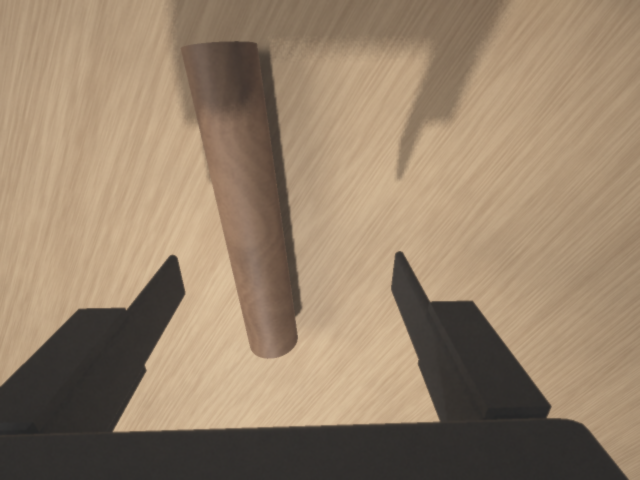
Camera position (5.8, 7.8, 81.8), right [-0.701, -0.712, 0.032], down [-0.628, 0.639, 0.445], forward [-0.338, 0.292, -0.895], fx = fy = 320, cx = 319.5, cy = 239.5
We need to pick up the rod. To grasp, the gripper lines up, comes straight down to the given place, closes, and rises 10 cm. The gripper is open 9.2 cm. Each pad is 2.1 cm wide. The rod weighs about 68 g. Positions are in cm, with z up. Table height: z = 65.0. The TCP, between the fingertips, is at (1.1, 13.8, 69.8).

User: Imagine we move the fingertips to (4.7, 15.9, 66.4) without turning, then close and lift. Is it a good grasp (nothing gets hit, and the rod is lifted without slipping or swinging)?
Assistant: Yes
